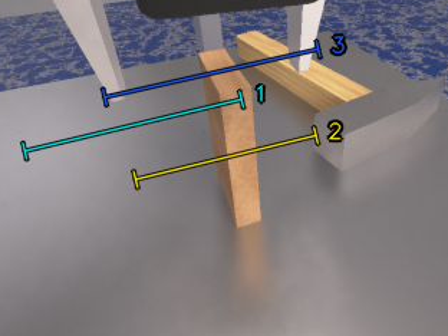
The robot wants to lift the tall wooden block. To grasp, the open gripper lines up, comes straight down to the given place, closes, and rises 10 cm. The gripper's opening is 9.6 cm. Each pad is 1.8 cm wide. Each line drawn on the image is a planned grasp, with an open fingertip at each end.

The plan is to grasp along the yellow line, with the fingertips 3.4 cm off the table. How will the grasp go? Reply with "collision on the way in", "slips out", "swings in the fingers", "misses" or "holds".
holds
